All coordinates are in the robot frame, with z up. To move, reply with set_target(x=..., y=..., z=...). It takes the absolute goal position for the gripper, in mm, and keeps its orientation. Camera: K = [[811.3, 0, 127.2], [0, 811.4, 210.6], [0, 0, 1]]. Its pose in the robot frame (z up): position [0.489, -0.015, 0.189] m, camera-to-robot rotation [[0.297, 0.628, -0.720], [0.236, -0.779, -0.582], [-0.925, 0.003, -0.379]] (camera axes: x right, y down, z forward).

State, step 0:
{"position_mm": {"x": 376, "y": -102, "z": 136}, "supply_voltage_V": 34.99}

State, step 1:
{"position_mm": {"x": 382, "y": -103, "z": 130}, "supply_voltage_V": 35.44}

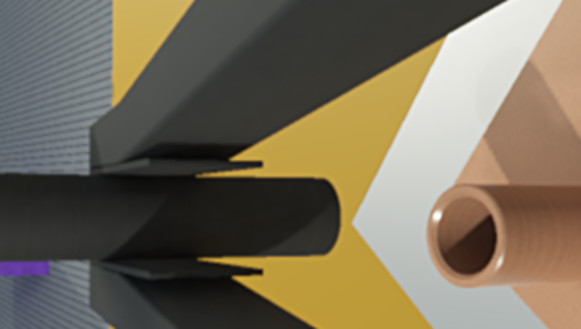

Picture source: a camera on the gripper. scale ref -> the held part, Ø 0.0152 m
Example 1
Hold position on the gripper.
set_target(x=382, y=-103, z=130)
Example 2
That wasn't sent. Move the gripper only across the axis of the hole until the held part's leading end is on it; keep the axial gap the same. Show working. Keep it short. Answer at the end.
Now at {"x": 382, "y": -103, "z": 130}
Move by {"x": 10, "y": 3, "z": 0}
x: 382 + 10 = 392
y: -103 + 3 = -100
z: 130 + 0 = 130
So: set_target(x=392, y=-100, z=130)
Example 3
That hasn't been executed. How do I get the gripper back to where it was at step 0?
set_target(x=376, y=-102, z=136)
